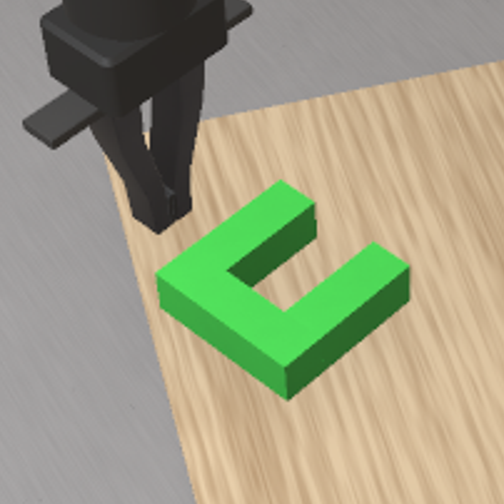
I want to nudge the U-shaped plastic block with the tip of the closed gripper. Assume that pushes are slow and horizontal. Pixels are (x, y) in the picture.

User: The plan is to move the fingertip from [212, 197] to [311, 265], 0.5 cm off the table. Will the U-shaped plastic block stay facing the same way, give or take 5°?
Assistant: No.
